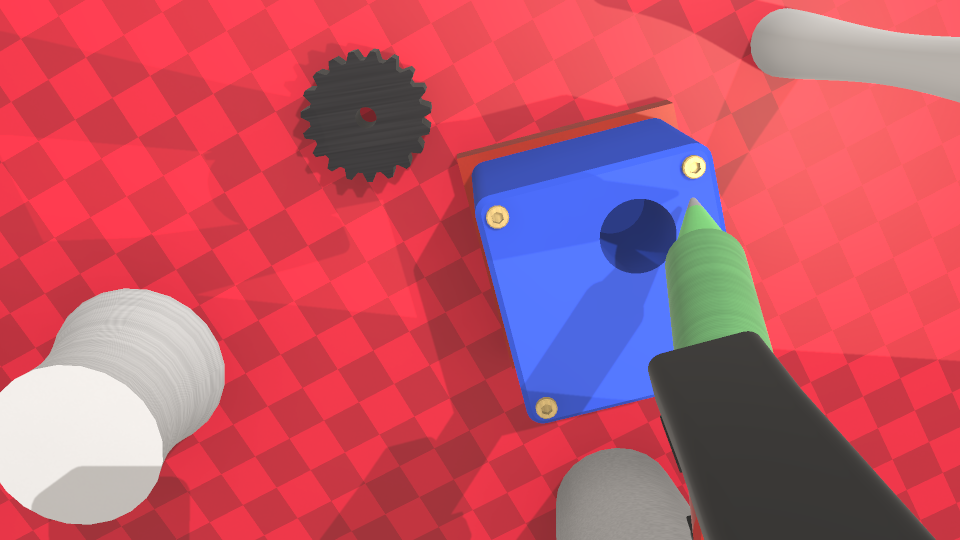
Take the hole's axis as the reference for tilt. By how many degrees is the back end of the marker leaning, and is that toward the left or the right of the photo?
9°, toward the left.
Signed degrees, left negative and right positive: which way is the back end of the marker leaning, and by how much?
-9°
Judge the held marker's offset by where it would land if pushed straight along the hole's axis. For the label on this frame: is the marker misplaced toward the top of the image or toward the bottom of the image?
Top
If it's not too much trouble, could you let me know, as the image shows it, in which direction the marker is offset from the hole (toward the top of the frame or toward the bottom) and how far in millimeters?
Toward the top of the frame, 10.7 mm
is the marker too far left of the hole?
no
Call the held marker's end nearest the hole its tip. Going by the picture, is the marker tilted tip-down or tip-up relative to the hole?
tip-up
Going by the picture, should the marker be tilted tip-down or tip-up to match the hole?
tip-down
